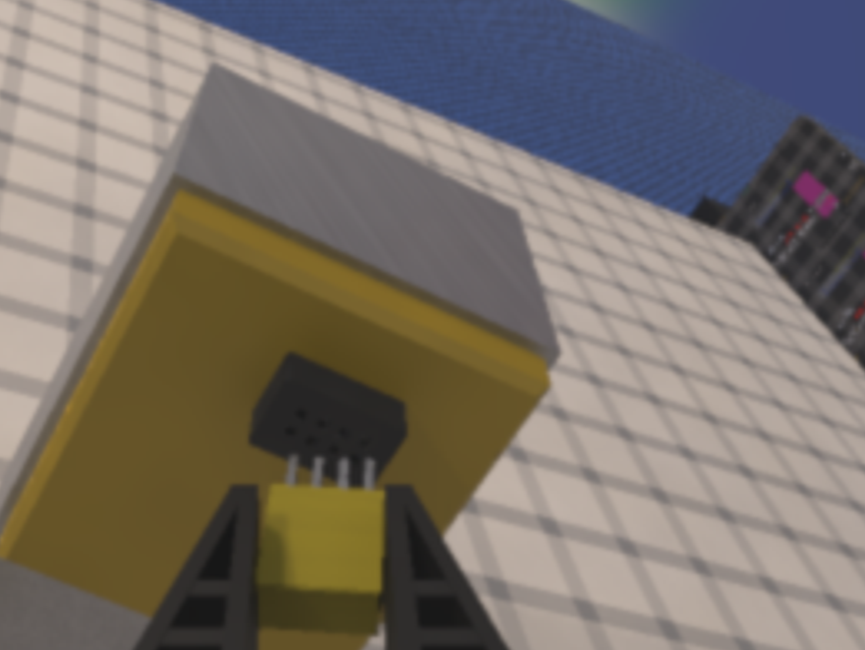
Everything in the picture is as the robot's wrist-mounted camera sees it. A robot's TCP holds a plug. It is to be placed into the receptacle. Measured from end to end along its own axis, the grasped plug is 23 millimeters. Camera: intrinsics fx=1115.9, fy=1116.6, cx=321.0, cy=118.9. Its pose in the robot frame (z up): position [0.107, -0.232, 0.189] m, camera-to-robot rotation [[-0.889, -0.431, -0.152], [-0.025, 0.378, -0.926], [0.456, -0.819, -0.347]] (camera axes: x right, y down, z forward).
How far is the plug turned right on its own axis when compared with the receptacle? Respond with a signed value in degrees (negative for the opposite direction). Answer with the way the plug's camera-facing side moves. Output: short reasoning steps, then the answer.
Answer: Across its leading end, its midline runs from [290, 467] to [373, 472]
Matched to the receptacle, that would run from [294, 453] to [368, 486]
So it's rolled about 27° left
So: -27
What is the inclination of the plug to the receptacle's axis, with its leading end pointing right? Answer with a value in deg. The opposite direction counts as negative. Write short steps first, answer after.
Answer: Leading end at [331, 470]
20 mm back along its center line: [319, 591]
If it were straight, that would be at [329, 579]
The difference has a component of 9.3 px left
At about 8.16 px/mm, that's 9.3 / 8.16 = 1.1 mm
Its rear end leans asin(1.1 / 20) = 3° that way, so its leading end points right
So: 3
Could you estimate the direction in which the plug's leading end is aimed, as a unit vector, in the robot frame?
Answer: [-0.01, -0.99, 0.12]
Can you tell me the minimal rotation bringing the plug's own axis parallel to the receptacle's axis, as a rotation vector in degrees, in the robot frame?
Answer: [7, 0, 0]
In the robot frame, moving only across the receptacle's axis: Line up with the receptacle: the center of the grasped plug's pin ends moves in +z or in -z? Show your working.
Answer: Move right ≈ -0.7 mm, along [-0.90, 0.00, 0.44]
Move away from the camera ≈ 1.3 mm, along [-0.44, 0.00, -0.90]
z: -0.7 × 0.44 + 1.3 × -0.9 = -1.5 mm
So: -z
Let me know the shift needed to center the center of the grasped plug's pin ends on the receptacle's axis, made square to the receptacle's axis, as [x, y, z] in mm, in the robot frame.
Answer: [0.1, 0.0, -1.5]
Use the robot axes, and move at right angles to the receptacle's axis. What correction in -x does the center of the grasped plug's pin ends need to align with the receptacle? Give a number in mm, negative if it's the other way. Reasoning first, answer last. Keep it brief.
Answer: Move right ≈ -0.7 mm, along [-0.90, 0.00, 0.44]
Move away from the camera ≈ 1.3 mm, along [-0.44, 0.00, -0.90]
x: -0.7 × -0.9 + 1.3 × -0.44 = 0.1 mm
So: -0.1
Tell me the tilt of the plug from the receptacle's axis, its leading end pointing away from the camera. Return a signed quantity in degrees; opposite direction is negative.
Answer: -6
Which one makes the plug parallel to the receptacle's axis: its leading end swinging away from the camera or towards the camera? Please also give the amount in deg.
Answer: 6° away
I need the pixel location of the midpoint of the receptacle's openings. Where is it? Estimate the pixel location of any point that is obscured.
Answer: [327, 437]
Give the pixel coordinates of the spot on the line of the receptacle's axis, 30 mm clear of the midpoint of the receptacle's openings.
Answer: [322, 596]
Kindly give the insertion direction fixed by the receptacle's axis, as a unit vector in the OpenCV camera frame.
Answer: [0.03, -0.38, 0.93]
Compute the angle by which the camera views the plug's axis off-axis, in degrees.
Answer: 46
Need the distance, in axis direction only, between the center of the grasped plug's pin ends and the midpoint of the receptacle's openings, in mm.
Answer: 8.6
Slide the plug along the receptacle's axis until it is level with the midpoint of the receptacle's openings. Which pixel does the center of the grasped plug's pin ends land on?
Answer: [332, 430]
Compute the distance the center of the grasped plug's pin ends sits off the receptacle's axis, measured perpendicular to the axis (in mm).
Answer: 1.5
